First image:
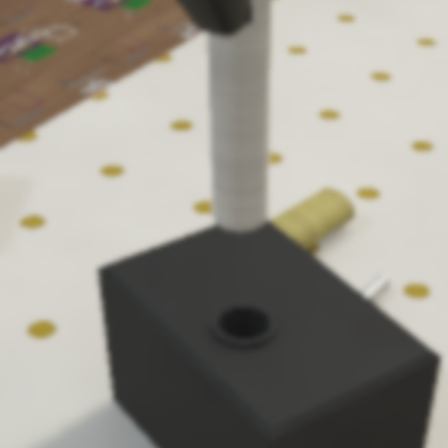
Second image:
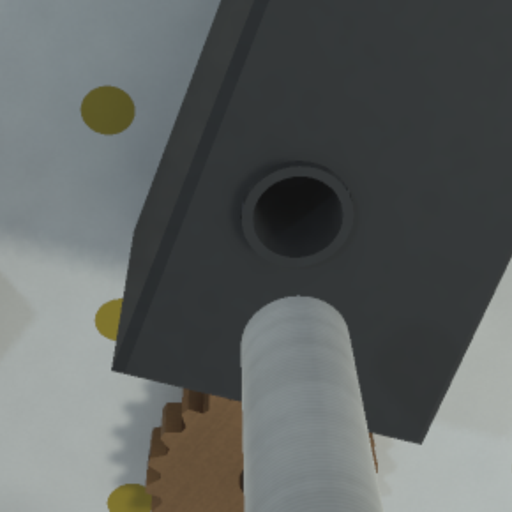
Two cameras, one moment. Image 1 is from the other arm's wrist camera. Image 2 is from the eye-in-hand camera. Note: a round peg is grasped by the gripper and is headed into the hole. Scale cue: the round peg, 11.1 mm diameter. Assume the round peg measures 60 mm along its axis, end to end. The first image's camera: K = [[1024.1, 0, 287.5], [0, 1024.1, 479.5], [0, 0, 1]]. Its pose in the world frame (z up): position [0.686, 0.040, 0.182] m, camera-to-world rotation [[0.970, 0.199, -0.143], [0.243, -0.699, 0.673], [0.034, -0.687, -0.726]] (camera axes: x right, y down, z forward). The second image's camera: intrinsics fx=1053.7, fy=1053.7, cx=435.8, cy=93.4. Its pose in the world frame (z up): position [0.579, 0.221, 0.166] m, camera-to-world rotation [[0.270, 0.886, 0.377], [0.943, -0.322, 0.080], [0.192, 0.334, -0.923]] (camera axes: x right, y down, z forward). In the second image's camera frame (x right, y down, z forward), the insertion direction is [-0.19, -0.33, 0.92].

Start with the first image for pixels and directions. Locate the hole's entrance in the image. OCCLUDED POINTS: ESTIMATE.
x=244, y=322
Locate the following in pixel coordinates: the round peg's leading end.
x=240, y=217
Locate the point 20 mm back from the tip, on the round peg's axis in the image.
x=239, y=121
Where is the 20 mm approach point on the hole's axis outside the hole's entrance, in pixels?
x=244, y=243
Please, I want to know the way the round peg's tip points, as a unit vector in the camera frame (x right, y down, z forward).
[-0.03, 0.68, 0.73]
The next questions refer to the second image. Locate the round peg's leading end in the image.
x=295, y=339
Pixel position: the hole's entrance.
x=298, y=217
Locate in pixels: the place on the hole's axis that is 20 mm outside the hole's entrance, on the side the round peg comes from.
x=311, y=297
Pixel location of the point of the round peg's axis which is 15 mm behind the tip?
x=305, y=430
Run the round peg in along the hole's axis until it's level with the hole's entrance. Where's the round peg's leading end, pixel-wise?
x=280, y=221
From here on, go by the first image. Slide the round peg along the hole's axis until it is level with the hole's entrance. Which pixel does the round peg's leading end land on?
x=240, y=328
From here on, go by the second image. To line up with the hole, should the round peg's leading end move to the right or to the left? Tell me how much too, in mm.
2.3 mm right
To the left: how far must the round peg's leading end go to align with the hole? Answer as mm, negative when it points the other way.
-2.3
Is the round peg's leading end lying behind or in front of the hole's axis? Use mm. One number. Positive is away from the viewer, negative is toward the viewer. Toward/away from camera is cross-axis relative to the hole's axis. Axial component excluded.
0.2
